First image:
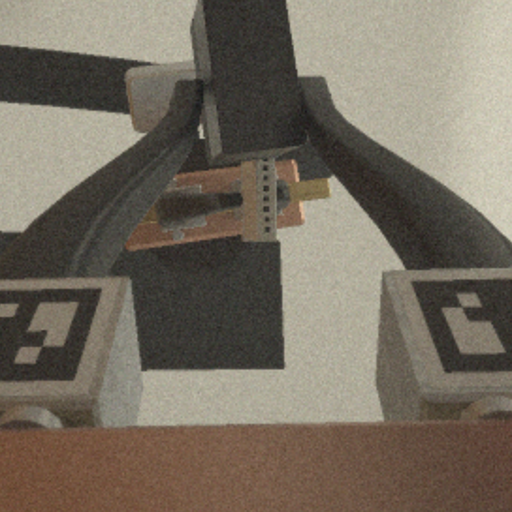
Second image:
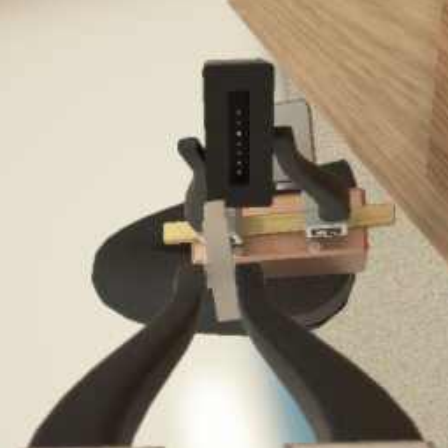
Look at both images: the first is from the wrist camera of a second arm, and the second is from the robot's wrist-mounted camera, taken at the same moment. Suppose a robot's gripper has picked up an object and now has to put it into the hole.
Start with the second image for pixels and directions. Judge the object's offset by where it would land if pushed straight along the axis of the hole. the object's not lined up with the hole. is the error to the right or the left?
to the left

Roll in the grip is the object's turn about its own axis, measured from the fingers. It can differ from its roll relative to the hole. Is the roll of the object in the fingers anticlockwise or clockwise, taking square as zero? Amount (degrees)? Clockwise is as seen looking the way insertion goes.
Anticlockwise, 7.0°

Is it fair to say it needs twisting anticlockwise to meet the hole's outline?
No

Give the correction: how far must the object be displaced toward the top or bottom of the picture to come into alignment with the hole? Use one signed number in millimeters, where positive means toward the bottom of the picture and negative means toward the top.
-26.1 mm
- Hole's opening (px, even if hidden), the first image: (233, 90)
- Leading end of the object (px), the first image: (266, 193)
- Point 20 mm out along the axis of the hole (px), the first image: (223, 104)
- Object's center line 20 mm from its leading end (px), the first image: (252, 196)
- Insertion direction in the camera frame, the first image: [0.15, -0.19, -0.97]
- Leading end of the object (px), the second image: (220, 242)
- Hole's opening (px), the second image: (239, 139)
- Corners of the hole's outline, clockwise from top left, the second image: (227, 91), (249, 90), (249, 185), (229, 185)
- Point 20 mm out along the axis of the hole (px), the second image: (242, 154)
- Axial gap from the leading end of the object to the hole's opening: 4.0 mm
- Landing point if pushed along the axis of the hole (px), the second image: (220, 238)
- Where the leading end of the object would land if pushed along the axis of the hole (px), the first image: (269, 192)

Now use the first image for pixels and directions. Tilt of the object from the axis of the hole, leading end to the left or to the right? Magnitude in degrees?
0.0°

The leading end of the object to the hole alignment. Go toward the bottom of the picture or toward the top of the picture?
Up
